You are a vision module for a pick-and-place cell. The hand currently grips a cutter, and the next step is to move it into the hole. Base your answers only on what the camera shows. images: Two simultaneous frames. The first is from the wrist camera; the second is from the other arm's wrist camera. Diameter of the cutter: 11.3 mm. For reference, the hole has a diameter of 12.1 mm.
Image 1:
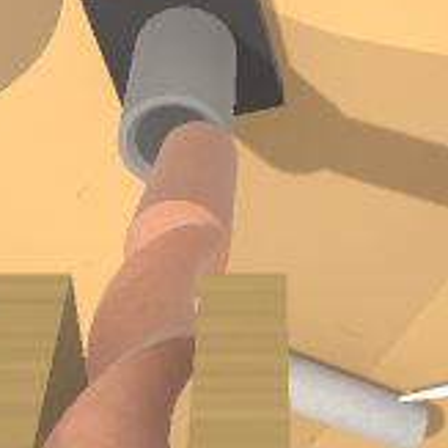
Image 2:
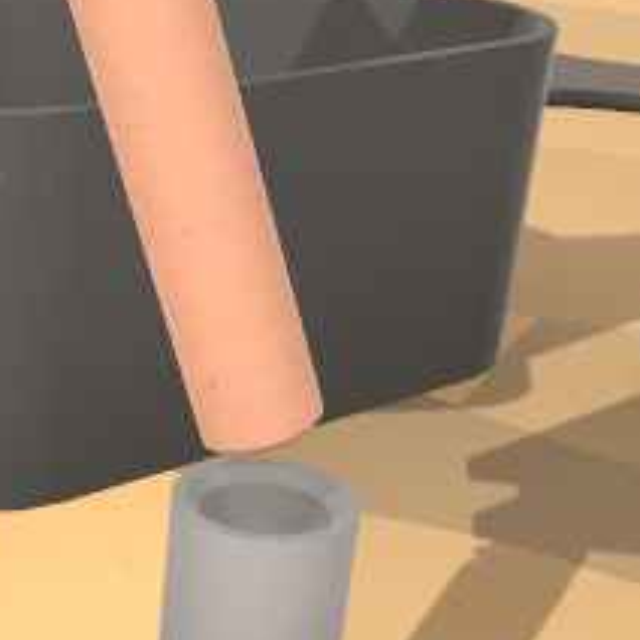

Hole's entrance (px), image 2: (266, 498)
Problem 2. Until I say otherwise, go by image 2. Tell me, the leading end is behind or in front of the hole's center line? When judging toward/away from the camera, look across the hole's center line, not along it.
Behind
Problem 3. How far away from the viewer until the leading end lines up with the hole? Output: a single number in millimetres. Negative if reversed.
-3.9
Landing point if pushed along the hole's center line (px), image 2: (260, 479)
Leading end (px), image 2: (265, 434)
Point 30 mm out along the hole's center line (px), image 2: (303, 167)
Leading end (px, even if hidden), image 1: (199, 158)
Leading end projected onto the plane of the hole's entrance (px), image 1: (200, 141)
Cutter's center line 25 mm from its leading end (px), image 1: (187, 205)
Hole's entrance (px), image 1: (174, 144)
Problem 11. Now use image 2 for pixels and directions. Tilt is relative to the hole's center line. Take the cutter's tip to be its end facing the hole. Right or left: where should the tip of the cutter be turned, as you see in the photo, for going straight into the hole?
left
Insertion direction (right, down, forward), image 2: [-0.05, 0.85, 0.52]
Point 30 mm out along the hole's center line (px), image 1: (158, 275)
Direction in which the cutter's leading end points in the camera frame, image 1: [-0.01, -0.32, 0.95]
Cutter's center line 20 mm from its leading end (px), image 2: (205, 225)
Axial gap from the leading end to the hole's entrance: 4.5 mm
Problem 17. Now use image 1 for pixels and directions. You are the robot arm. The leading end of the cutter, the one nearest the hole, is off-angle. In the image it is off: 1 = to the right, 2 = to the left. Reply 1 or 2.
1
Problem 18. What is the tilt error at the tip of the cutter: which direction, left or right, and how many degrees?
Right, 2°
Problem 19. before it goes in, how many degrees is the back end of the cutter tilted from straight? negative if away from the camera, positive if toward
+21°
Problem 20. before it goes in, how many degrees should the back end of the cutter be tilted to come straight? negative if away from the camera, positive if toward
-21°
